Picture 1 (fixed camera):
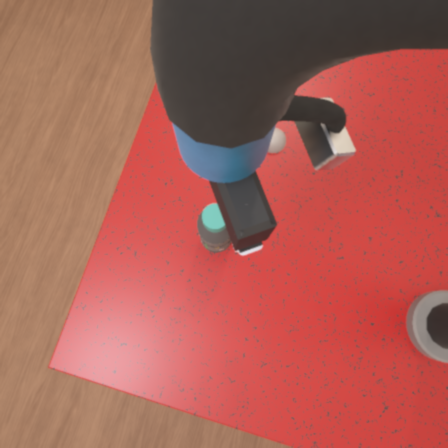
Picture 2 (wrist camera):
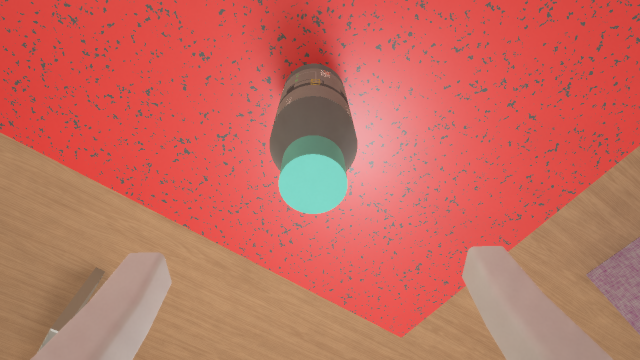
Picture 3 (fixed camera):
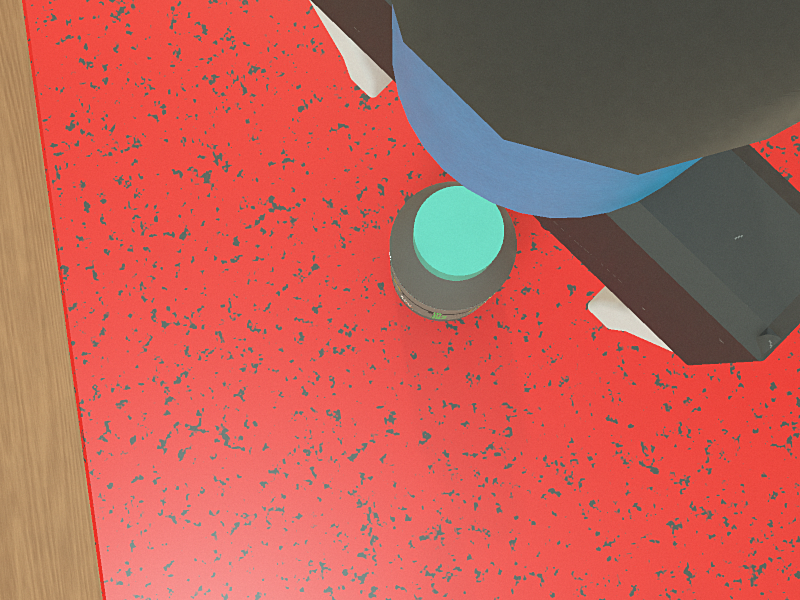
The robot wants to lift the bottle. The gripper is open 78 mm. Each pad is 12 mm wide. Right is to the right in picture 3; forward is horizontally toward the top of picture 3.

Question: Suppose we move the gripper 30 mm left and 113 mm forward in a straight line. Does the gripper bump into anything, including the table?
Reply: No.
